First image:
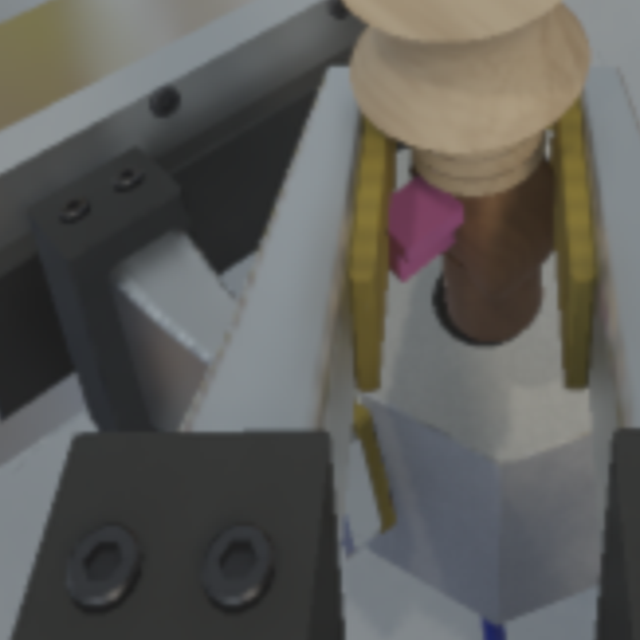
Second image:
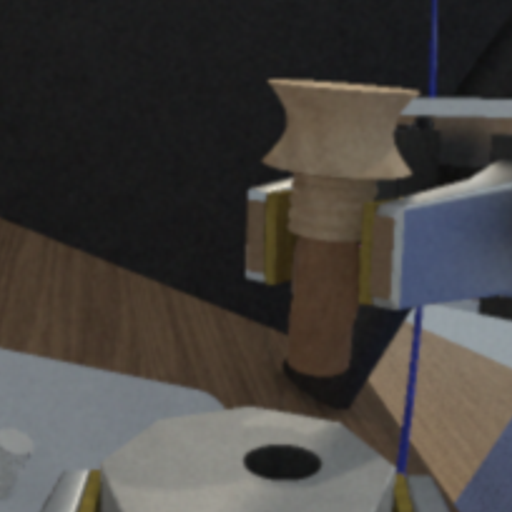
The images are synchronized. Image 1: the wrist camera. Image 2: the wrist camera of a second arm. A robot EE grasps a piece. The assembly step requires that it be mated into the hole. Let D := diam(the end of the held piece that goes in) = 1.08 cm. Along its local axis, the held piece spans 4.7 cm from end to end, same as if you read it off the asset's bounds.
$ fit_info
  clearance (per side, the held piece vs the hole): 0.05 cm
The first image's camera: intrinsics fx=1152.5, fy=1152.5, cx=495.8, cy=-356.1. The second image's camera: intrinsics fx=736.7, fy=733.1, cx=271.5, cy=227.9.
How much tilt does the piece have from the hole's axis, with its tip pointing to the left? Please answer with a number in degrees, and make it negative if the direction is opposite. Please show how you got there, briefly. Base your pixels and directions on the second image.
Tip at (317, 363)
30 mm back along its center line: (333, 193)
If it were straight, that would be at (324, 191)
The difference has a component of 9.2 px to the right
At about 6.09 px/mm, that's 9.2 / 6.09 = 1.5 mm
Its back end leans asin(1.5 / 30) = 3° that way, so its tip points to the left
Answer: 3

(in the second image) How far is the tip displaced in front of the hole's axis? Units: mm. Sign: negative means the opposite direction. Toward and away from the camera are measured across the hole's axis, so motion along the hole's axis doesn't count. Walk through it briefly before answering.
The second image: tip at (317, 363), hole at (282, 461)
The first image: tip at (495, 298), hole at (484, 297)
Let g be the gap along the axis, d the offset away from the second image's camera, and s the offset to the right in the second image
s ≈ 5.3 mm
In the second image it looks 16.5 mm out along the axis: 0.89 g + 0.45 d - 0.01 s = 16.5
In the first image it looks -0.2 mm out along the axis: 0.59 g - 0.64 d - 0.49 s = -0.2
Solving: g = 14.0 mm, d = 9.1 mm
Answer: -9.1

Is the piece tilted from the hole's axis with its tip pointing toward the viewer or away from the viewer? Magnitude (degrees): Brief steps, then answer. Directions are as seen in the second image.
If it were straight, the piece would be seen about 71° from end-on
It's seen about 67° from end-on
Its back end leans 71 - 67 = 4° toward the viewer, so its tip points away from the viewer
Answer: Away, 4 degrees

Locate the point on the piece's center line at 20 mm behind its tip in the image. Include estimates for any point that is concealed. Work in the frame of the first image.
(481, 165)

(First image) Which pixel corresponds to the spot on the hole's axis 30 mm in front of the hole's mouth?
(486, 119)

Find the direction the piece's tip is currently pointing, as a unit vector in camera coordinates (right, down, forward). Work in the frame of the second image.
[-0.07, 0.97, 0.23]

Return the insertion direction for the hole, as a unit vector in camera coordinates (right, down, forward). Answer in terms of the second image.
[-0.03, 0.99, 0.16]

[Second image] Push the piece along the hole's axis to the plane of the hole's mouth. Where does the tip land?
(314, 439)

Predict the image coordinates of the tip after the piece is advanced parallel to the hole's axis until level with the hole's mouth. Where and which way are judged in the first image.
(493, 380)

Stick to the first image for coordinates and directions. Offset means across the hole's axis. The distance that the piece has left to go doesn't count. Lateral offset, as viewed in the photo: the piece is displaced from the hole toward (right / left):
Right

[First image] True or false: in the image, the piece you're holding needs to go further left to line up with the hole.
True
